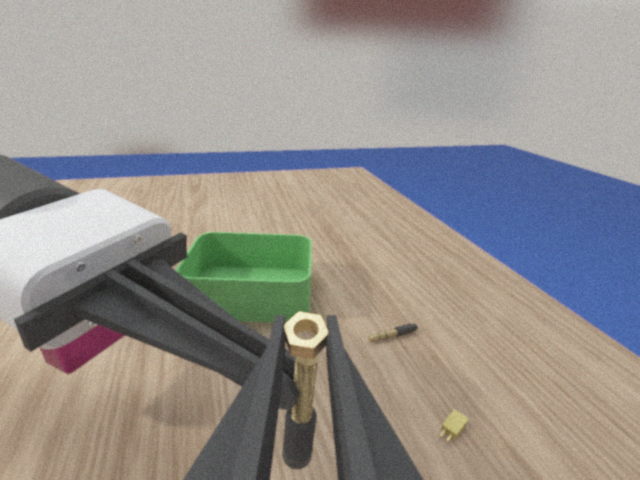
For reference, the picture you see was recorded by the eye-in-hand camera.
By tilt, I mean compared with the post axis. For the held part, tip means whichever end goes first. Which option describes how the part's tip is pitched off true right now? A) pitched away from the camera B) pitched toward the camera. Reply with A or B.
A

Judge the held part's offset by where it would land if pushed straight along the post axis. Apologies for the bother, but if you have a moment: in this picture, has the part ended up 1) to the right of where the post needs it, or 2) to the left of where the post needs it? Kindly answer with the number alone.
2
